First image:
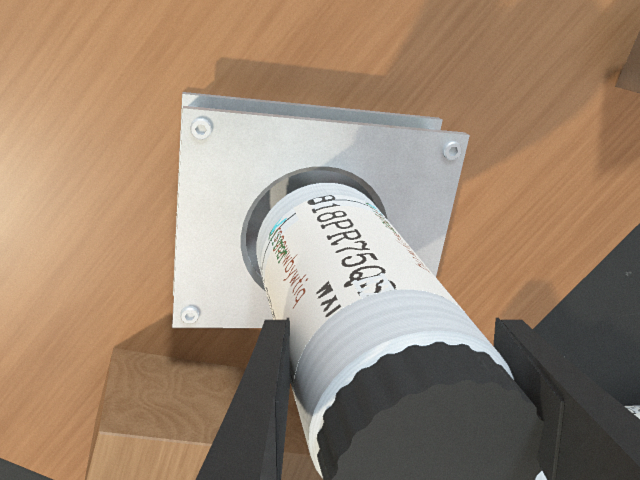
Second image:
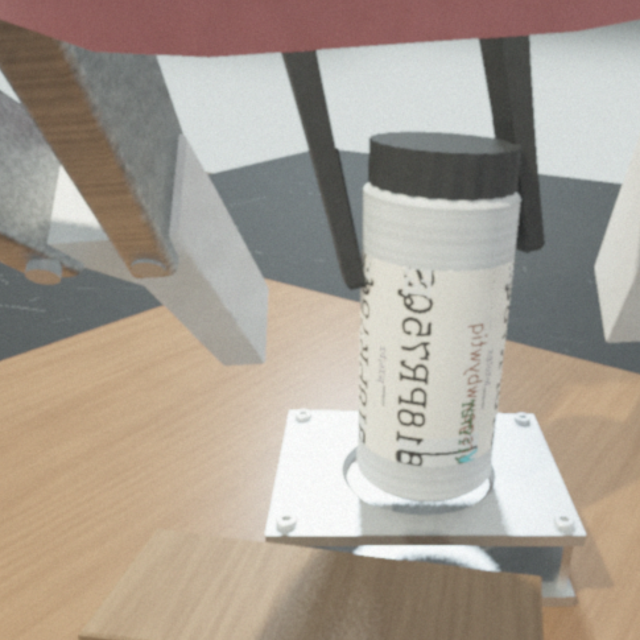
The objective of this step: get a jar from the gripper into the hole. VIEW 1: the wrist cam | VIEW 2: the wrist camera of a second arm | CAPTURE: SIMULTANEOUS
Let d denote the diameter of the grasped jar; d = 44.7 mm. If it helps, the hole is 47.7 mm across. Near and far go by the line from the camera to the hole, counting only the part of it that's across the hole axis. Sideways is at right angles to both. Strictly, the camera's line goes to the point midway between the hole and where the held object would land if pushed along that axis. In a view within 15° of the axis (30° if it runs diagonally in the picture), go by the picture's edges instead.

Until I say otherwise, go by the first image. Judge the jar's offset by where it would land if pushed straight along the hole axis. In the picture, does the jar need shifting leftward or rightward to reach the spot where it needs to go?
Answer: It needs shifting leftward.
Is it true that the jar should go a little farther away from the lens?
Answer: No
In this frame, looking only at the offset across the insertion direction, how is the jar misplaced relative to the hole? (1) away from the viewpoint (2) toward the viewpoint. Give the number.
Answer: 1
